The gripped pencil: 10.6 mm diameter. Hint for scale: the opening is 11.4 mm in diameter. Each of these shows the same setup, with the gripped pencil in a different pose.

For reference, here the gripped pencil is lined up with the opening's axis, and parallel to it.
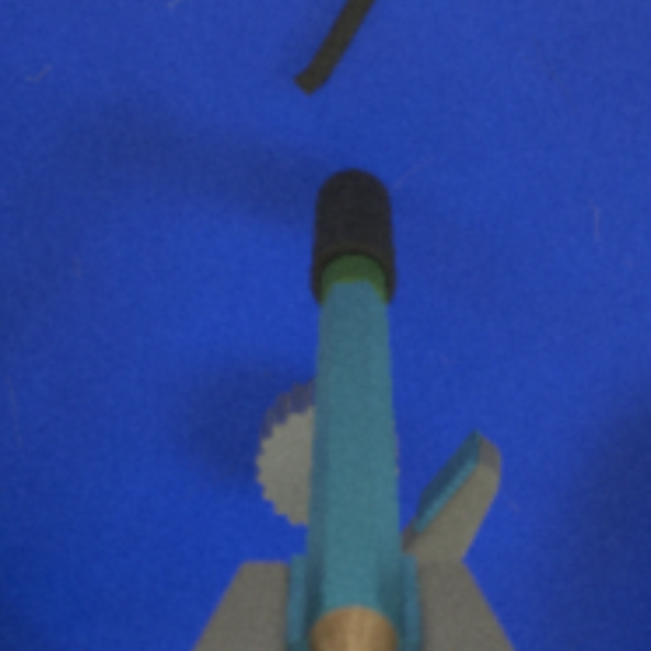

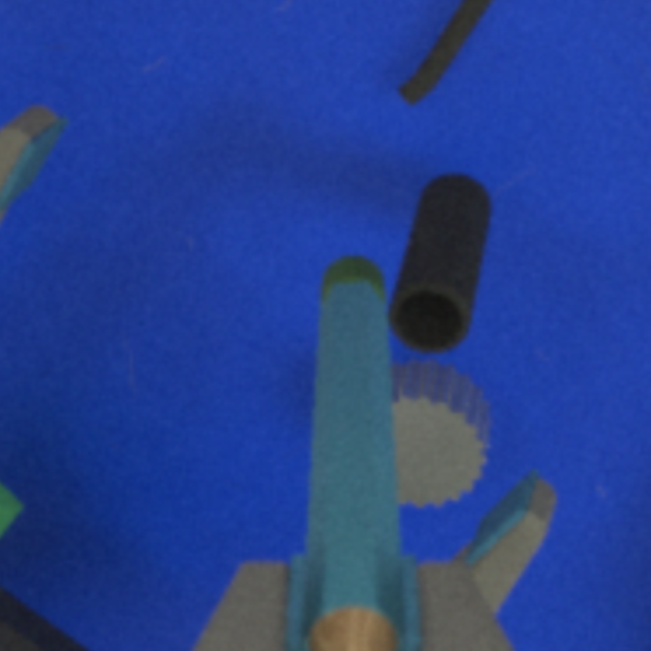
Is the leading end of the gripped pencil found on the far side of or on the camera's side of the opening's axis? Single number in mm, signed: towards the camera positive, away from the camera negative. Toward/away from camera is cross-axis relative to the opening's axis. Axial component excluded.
7
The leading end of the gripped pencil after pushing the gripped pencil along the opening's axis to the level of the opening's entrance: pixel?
(359, 263)
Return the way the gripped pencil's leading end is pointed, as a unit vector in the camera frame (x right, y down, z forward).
[0.00, -0.56, 0.83]

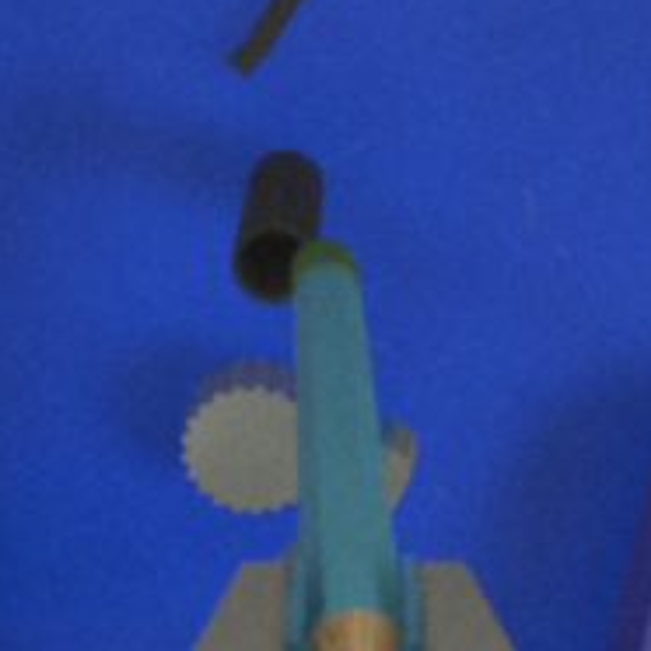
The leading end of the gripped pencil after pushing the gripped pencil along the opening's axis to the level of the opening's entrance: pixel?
(324, 265)
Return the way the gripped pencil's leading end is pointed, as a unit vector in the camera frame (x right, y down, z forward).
[-0.05, -0.58, 0.81]

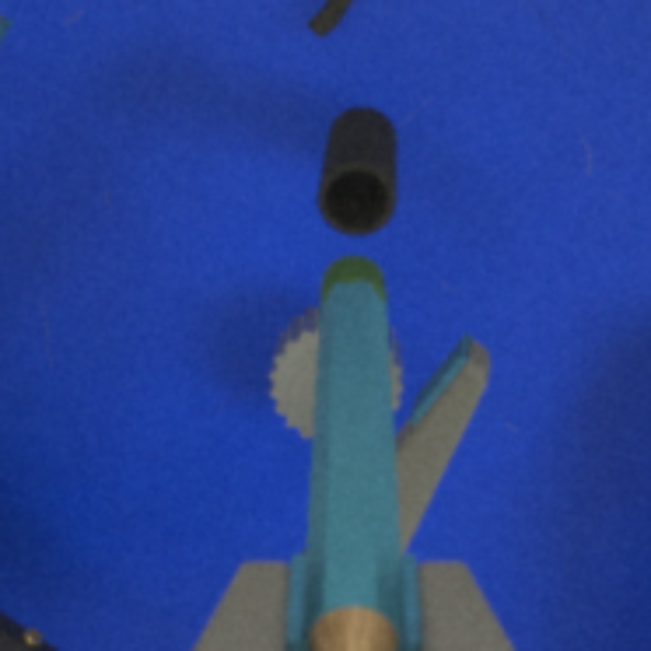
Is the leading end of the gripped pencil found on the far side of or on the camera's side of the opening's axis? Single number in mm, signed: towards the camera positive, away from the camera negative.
-6
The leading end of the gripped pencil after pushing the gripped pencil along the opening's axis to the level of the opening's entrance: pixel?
(357, 232)
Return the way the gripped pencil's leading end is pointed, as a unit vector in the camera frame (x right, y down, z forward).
[0.00, -0.56, 0.83]

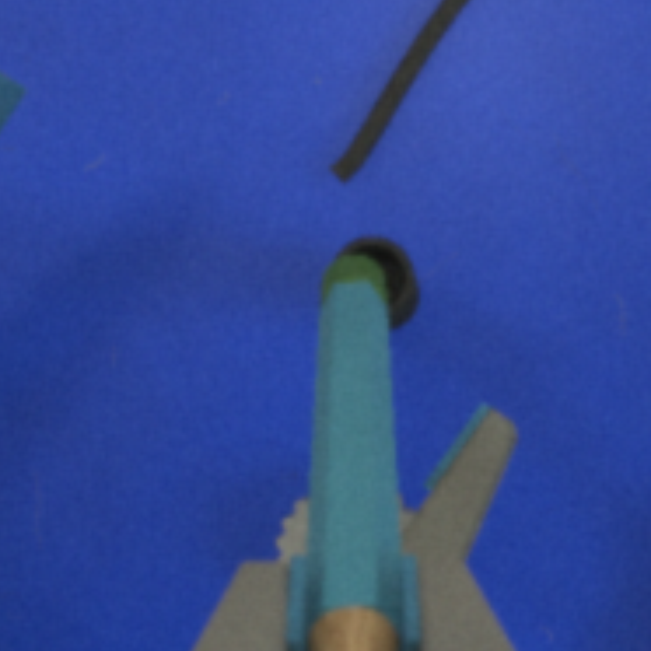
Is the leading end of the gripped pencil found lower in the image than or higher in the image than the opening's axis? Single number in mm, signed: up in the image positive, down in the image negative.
-1
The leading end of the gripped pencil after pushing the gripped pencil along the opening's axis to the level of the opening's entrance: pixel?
(355, 285)
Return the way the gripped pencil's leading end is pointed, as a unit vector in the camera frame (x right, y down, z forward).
[0.00, -0.56, 0.83]

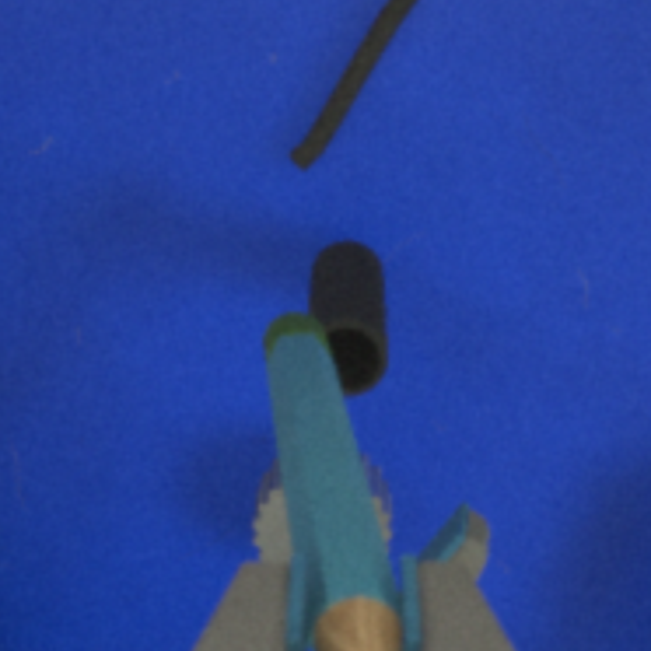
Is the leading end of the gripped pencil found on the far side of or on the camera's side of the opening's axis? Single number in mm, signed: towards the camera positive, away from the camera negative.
4
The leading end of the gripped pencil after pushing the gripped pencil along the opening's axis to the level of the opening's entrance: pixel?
(294, 334)
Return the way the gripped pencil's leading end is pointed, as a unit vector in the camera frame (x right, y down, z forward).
[-0.10, -0.47, 0.88]

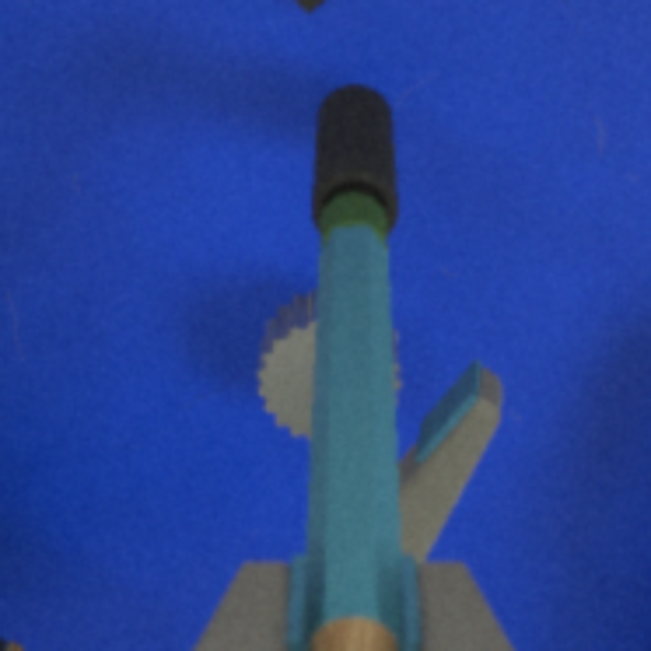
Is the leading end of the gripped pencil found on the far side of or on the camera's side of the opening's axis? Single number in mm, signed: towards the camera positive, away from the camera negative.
0
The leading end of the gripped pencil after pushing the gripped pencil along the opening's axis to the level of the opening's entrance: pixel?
(353, 210)
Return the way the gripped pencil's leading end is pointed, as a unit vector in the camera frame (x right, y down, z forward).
[0.00, -0.65, 0.76]

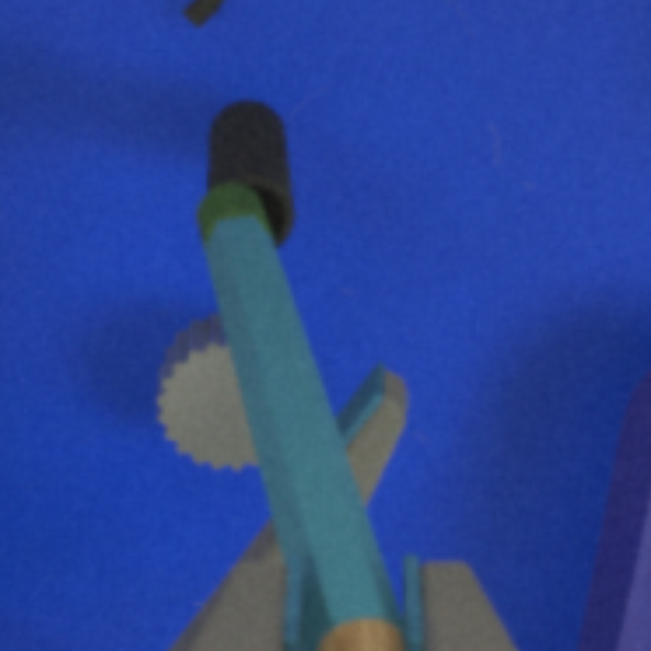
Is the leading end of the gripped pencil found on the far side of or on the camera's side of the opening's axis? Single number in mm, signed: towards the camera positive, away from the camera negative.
2
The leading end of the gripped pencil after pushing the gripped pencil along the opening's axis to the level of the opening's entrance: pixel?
(228, 208)
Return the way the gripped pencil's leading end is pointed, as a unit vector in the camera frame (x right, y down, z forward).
[-0.19, -0.66, 0.73]
